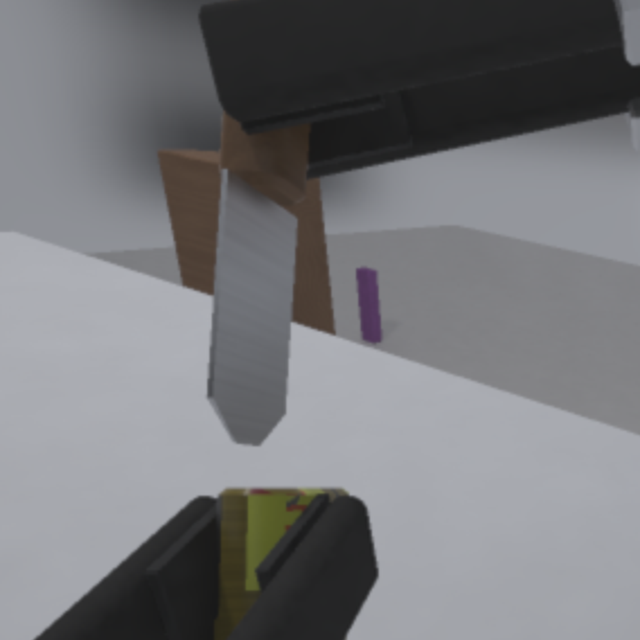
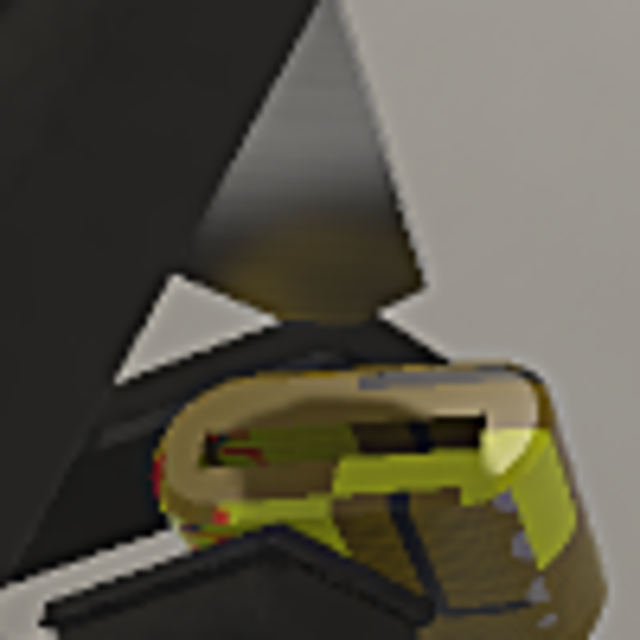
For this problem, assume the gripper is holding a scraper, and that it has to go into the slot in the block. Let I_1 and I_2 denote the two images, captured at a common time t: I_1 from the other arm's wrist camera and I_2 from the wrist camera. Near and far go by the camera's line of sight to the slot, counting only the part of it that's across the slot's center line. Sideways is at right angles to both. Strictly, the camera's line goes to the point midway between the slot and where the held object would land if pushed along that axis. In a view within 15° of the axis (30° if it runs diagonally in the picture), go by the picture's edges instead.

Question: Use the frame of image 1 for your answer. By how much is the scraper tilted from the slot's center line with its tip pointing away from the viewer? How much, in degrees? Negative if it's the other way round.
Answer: -1

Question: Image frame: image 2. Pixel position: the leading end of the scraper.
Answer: (317, 318)

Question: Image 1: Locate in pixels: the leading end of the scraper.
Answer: (246, 444)

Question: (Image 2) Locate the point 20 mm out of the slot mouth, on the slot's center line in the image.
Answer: (295, 332)

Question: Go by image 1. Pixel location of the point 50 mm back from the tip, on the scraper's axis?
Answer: (261, 209)

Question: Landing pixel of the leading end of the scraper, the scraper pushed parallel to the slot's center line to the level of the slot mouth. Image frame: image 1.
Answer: (245, 488)

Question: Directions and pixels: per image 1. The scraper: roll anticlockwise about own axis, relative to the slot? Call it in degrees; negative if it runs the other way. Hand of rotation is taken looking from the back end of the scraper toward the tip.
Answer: -7

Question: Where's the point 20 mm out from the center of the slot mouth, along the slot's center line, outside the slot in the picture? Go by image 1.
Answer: (294, 393)

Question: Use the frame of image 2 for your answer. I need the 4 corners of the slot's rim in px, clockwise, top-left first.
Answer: (206, 433), (488, 413), (481, 449), (195, 469)

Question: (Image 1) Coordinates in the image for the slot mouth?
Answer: (292, 487)

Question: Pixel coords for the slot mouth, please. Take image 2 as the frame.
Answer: (344, 441)

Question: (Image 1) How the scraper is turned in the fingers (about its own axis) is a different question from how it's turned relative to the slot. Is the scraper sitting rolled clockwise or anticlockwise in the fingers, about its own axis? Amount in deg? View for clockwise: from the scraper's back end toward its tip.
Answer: Clockwise, 5°

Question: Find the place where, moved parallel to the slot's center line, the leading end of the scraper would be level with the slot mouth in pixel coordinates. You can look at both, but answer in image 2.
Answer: (338, 366)

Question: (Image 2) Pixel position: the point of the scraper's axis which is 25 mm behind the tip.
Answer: (261, 174)

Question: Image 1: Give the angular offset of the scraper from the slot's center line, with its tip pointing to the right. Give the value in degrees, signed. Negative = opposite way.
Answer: -2

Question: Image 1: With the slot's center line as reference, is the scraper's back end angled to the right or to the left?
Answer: Right
